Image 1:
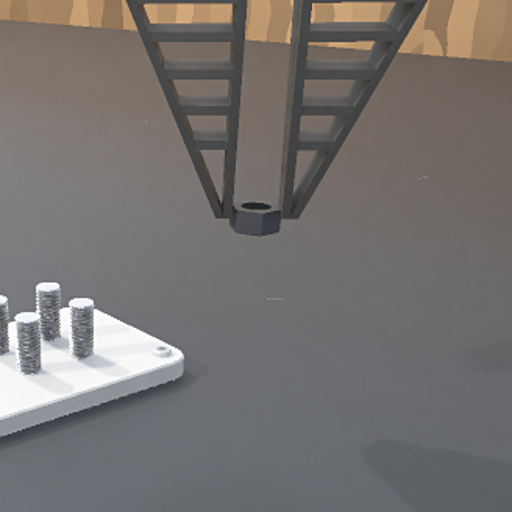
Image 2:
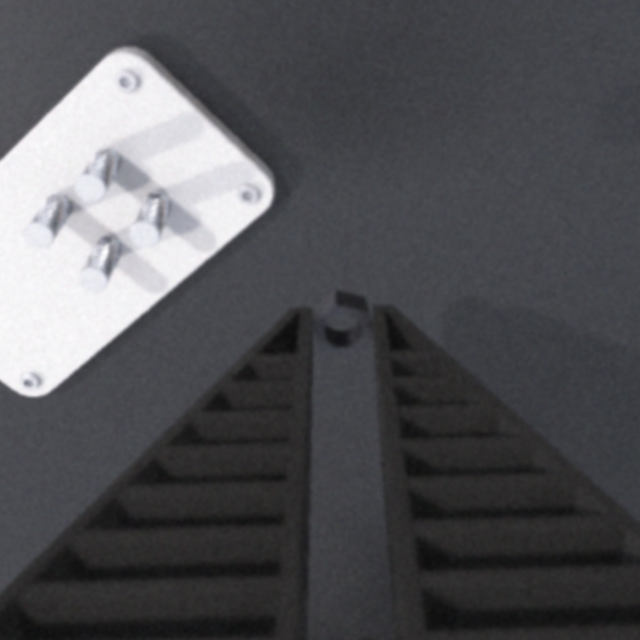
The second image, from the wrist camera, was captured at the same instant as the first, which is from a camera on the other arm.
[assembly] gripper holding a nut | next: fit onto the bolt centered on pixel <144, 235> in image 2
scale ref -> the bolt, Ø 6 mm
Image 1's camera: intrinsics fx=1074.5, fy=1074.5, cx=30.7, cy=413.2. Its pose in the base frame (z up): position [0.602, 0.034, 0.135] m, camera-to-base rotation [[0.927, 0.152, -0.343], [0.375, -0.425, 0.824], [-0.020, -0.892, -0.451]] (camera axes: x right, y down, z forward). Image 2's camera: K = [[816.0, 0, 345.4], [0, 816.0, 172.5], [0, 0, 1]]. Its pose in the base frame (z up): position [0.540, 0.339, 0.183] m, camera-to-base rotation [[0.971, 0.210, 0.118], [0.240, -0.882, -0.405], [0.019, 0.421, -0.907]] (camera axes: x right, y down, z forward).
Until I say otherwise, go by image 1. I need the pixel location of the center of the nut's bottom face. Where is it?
(253, 229)

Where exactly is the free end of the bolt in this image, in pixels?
(81, 302)

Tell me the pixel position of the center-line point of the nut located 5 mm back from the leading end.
(256, 206)

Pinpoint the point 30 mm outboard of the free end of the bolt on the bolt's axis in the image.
(81, 173)

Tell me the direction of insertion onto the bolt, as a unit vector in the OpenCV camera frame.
[0.02, 0.89, 0.45]

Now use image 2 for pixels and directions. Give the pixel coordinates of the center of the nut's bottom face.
(341, 315)

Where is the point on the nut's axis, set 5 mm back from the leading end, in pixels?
(343, 331)

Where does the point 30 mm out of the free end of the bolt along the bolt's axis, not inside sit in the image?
(105, 328)

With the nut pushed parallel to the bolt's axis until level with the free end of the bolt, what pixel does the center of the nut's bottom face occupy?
(340, 256)

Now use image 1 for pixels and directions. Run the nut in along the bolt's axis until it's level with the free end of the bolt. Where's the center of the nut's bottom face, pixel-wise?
(247, 315)
